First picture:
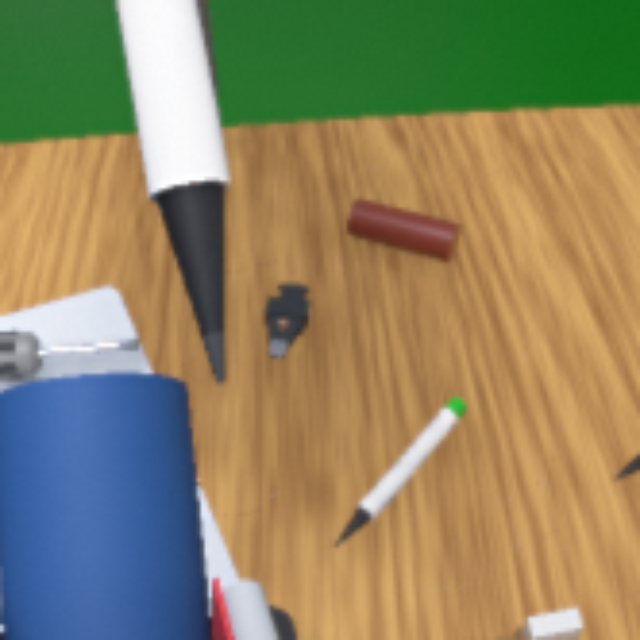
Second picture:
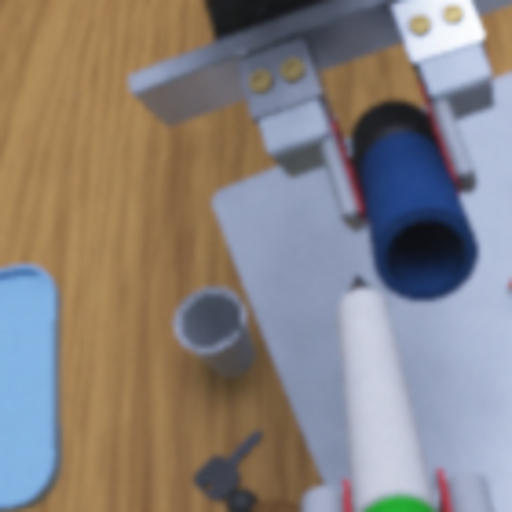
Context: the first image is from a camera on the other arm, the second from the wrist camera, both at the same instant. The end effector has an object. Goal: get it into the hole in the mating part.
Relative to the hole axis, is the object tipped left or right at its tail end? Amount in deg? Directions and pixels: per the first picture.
left, 2.2 degrees
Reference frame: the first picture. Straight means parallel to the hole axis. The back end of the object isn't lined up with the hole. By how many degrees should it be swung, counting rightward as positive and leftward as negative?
+2.2°
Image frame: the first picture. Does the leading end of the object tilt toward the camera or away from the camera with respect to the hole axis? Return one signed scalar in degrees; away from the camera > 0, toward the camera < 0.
10.5
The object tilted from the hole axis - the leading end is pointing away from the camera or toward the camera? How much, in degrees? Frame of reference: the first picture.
away, 10.5 degrees
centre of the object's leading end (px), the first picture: (220, 382)
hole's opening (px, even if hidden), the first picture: (87, 397)
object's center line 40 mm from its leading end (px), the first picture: (162, 35)
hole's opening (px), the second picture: (426, 255)
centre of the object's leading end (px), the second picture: (357, 277)
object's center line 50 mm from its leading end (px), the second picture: (374, 379)
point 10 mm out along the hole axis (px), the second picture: (432, 279)
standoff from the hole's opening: 0.0002 m
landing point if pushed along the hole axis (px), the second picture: (357, 276)
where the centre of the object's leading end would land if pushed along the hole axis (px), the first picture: (220, 384)
